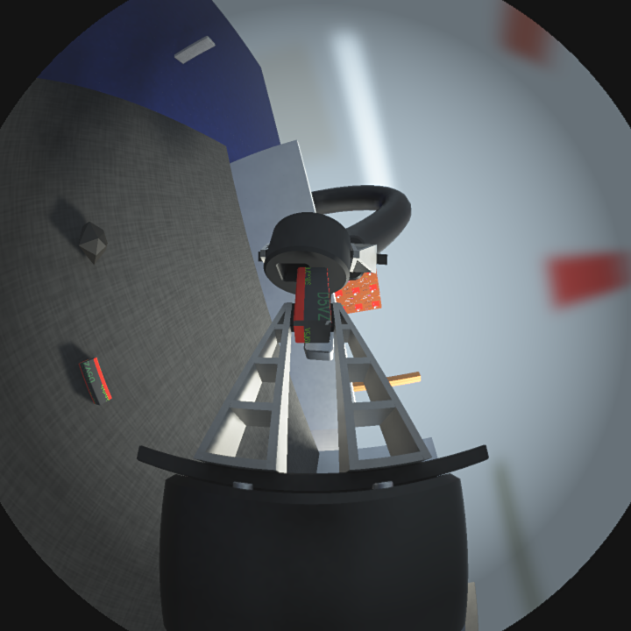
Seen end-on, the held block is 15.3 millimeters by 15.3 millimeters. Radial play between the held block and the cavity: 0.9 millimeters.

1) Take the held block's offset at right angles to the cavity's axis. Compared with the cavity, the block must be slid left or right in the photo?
Left
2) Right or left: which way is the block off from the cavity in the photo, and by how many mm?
Right, 10.1 mm
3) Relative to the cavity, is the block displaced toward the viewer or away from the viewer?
Toward the viewer
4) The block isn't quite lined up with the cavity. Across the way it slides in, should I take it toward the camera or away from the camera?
away
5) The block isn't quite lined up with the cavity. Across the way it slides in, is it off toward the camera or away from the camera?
toward
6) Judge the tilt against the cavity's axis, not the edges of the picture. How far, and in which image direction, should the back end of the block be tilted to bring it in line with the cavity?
4° to the left
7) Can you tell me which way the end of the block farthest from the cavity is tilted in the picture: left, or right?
Right
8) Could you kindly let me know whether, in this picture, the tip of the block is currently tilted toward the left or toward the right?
The tip is tilted toward the left.
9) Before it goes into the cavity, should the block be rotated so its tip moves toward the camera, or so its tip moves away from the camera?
It should be rotated so its tip moves toward the camera.
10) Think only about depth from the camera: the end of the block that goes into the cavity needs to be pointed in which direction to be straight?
Toward the camera
